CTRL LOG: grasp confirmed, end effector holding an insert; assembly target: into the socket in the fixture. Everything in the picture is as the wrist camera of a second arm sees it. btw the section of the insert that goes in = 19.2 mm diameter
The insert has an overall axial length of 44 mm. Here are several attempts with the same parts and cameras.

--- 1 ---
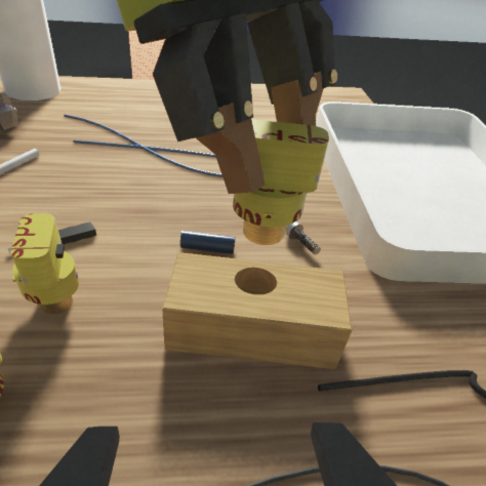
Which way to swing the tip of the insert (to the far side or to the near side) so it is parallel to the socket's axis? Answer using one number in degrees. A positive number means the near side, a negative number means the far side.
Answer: 0.0
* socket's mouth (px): (255,280)
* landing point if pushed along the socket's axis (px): (255,280)

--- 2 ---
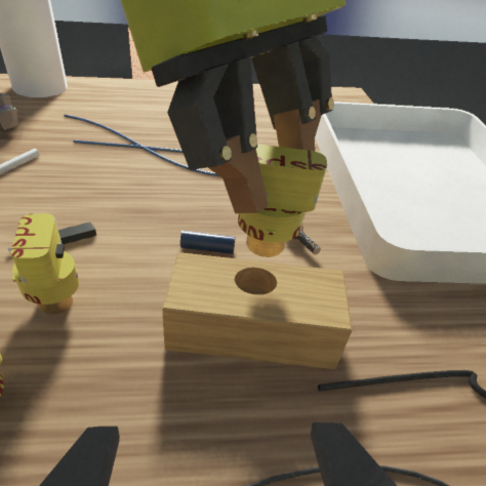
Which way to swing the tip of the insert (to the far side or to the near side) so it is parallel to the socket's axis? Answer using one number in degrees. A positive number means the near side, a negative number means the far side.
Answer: 1.5
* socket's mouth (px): (255,280)
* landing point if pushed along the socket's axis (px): (261,269)

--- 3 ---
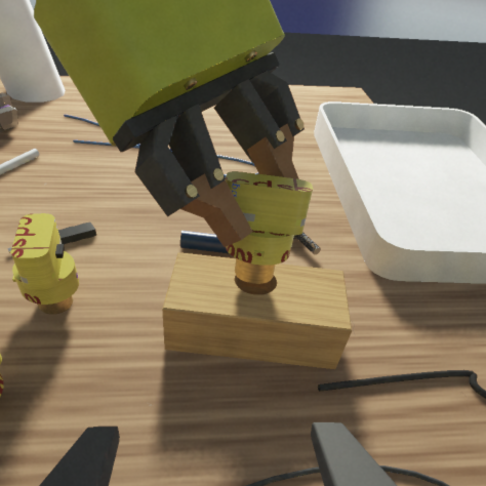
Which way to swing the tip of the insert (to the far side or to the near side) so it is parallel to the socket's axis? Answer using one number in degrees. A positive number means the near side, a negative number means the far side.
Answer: -10.5
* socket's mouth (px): (255,280)
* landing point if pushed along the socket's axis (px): (252,284)

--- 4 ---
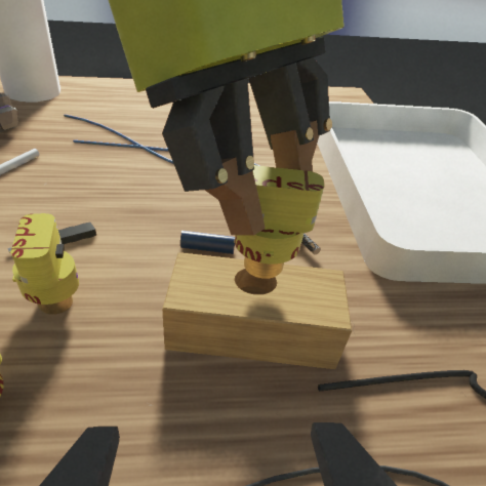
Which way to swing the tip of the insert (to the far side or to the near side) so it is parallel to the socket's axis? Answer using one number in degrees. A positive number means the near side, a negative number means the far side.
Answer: -0.3
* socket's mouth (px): (255,280)
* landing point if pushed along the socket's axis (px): (260,283)

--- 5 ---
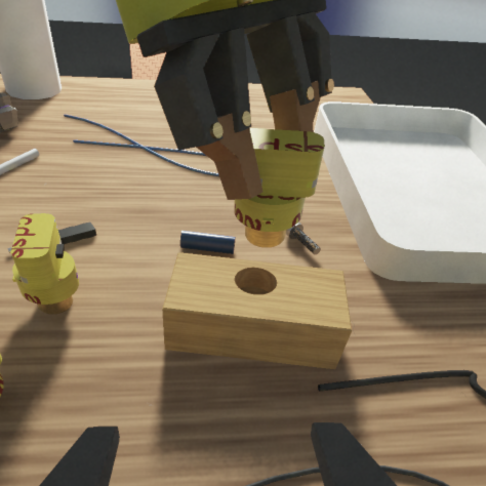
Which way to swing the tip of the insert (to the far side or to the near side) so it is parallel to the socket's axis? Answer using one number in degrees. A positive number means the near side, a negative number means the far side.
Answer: 2.9
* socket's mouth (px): (255,280)
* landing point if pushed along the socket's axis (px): (258,274)

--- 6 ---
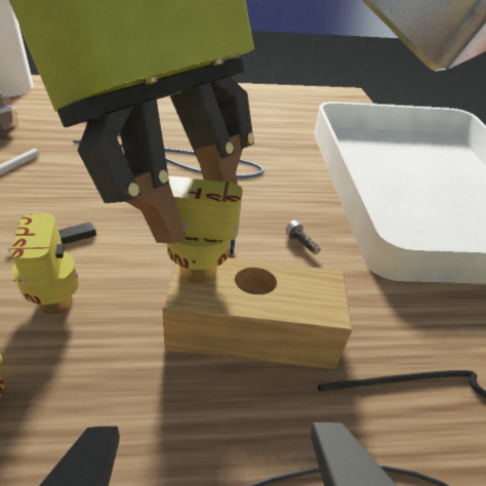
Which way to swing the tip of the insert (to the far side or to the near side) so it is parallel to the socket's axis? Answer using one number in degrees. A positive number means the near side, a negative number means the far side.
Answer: 0.3
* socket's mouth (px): (255,280)
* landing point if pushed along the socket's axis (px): (197,271)

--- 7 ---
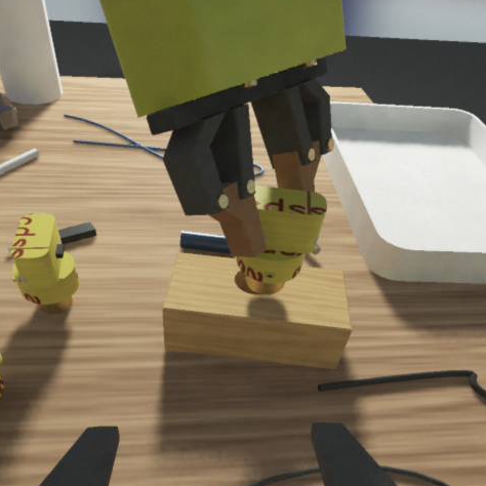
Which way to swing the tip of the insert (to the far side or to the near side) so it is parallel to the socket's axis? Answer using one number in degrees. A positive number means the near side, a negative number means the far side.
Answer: 3.3
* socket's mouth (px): (255,280)
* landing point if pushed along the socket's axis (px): (263,290)

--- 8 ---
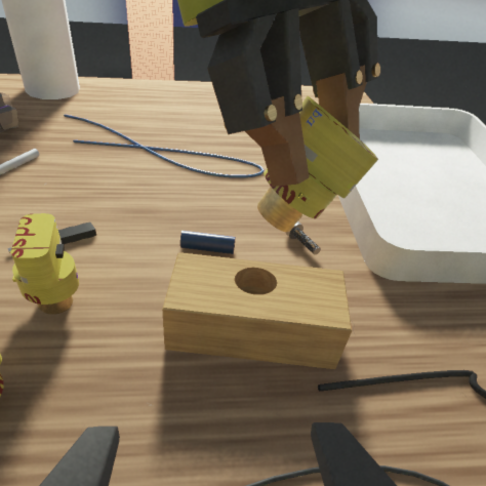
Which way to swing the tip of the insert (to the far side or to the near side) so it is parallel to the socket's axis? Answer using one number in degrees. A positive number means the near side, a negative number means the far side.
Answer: -10.9
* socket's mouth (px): (255,280)
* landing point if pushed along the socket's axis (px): (263,275)
